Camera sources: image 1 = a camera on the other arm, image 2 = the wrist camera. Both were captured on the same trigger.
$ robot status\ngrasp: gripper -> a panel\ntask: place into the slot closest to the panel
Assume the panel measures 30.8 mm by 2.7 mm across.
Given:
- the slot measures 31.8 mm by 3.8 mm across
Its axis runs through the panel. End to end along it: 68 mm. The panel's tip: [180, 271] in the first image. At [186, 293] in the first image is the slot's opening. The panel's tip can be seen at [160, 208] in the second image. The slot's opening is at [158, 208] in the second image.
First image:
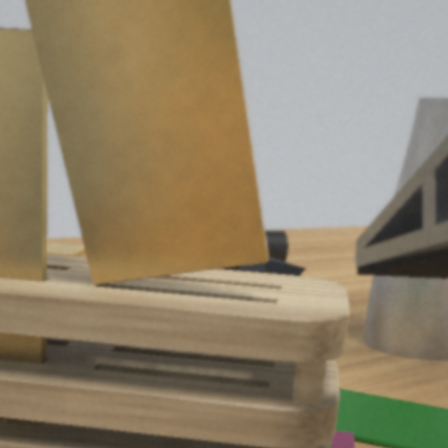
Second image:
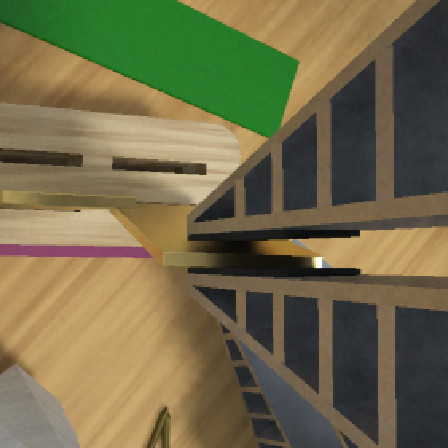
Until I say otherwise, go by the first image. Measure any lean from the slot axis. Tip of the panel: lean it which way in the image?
Left
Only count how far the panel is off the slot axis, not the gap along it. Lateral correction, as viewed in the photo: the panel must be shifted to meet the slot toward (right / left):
Right
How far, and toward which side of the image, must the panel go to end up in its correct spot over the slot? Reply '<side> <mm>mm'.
right 1.2mm
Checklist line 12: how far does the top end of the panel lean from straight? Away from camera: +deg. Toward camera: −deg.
-7.3°
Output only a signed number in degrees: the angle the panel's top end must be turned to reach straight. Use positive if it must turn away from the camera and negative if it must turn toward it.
7.3
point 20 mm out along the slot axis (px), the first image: [193, 175]
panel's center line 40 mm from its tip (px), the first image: [132, 23]
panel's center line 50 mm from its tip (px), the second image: [212, 241]
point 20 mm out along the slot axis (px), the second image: [190, 208]
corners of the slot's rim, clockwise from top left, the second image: [110, 200], [204, 204], [204, 216], [110, 213]
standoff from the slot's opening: 3.6 mm
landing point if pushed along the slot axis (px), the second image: [154, 208]
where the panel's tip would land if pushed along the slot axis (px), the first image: [179, 292]
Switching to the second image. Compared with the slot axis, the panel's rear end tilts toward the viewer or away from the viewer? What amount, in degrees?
toward, 12.9°
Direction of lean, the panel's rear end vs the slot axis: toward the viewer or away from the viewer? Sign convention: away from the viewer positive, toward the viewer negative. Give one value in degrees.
-12.9
